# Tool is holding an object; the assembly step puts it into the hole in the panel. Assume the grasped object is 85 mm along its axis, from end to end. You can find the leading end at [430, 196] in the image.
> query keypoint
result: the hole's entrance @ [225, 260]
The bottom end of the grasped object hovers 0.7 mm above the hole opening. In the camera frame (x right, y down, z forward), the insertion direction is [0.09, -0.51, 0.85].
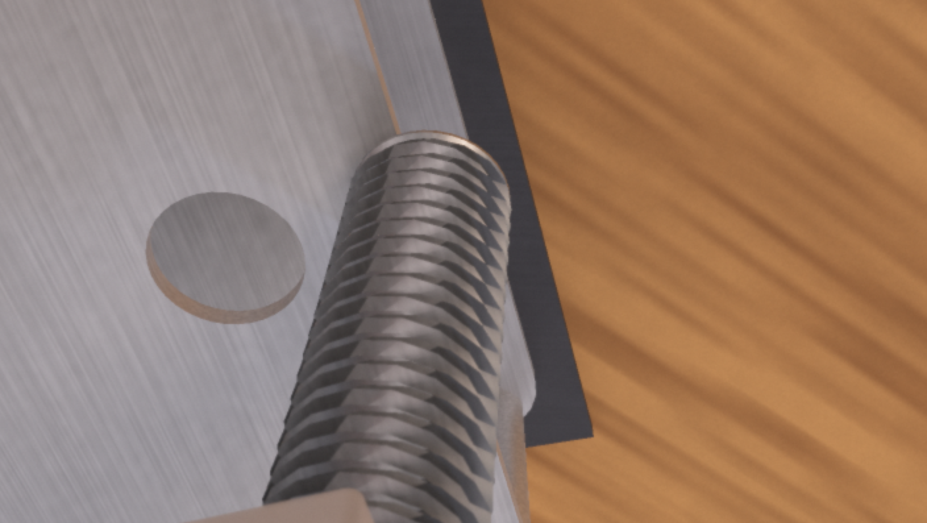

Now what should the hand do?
Swing the object's tail end 4° right, pivoting on its leading end. Move the object 1.90 cm left and 1.23 cm away from the camera. Then guide it straight in.
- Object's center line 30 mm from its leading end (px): [393, 413]
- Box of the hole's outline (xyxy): [145, 192, 305, 324]
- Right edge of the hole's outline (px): [304, 274]
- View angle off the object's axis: 33°
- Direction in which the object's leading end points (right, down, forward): [0.16, -0.52, 0.84]
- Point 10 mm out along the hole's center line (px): [207, 321]
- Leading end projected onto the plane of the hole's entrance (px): [430, 193]
